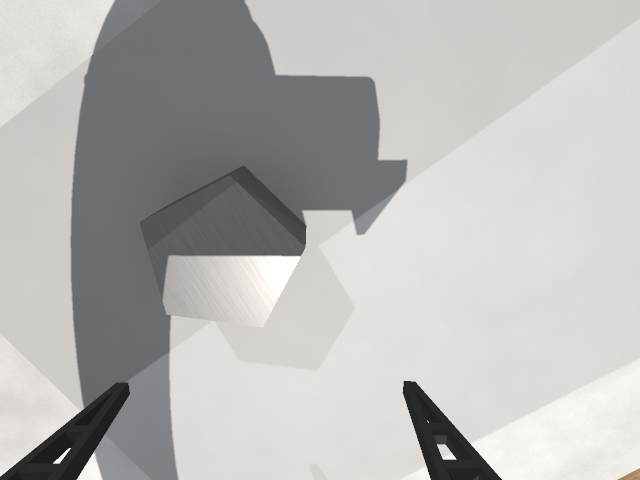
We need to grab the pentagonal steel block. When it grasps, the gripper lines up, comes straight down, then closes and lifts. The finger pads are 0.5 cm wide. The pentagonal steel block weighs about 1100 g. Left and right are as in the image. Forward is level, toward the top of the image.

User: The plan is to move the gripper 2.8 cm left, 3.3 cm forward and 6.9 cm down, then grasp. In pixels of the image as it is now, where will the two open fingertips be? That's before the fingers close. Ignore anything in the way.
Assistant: [123, 238] and [319, 240]

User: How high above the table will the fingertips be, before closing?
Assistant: 2.4 cm

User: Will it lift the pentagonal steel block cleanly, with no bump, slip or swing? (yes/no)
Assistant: yes
